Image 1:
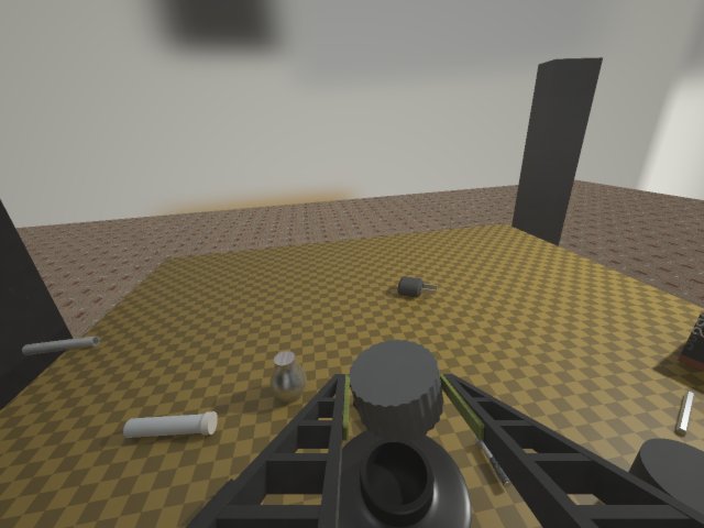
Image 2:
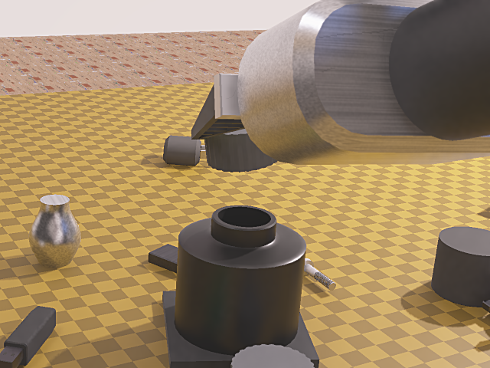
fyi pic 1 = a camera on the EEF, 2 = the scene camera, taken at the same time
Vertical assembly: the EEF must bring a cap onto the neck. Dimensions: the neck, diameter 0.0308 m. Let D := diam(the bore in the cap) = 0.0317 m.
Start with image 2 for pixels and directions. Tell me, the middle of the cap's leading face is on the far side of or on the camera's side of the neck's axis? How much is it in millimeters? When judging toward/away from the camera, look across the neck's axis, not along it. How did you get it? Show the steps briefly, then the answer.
Image 2: leading end at (244, 157), neck at (244, 216)
Image 1: leading end at (399, 401), neck at (396, 470)
Let g be the gap along the axis, d the offset away from image 2's camera, and s the offset to the right in image 2
s ≈ -2.1 mm
In image 2 it looks 27.8 mm out along the axis: 0.93 g + 0.37 d = 27.8
In image 1 it looks 23.9 mm out along the axis: 0.53 g + 0.82 d - 0.22 s = 23.9
Solving: g = 24.9 mm, d = 12.5 mm
Answer: far side, 12.5 mm
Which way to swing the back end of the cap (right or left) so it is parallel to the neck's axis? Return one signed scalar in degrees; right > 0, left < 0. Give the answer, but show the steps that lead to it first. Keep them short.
Leading end at (244, 157)
10 mm back along its center line: (242, 138)
If it were straight, that would be at (245, 137)
The difference has a component of 3.5 px left
At about 2.13 px/mm, that's 3.5 / 2.13 = 1.6 mm
Its back end leans asin(1.6 / 10) = 9° that way, so its leading end points right
Answer: 9
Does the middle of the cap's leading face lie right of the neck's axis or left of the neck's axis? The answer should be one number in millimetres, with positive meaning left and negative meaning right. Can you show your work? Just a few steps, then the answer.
Leading end at (244, 157), neck at (244, 216)
Gap along the axis ≈ 24.9 mm
Pushed straight on, it lands at (240, 206)
Its miss has a component of 4.4 px left
Scale that way ≈ 2.09 px/mm
Offset = 4.4 / 2.09 = 2.1 mm
Answer: 2.1
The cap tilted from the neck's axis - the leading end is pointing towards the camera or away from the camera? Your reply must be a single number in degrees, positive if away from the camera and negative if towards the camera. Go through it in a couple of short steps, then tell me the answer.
Leading end at (244, 157)
10 mm back along its center line: (242, 138)
If it were straight, that would be at (245, 137)
The difference has a component of 0.4 px towards the camera
At about 0.61 px/mm, that's 0.4 / 0.61 = 0.7 mm
Its back end leans asin(0.7 / 10) = 4° that way, so its leading end points away from the camera
Answer: 4
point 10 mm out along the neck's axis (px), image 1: (396, 454)
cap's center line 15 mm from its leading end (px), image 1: (393, 374)
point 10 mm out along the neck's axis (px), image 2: (245, 196)
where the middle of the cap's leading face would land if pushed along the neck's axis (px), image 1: (399, 442)
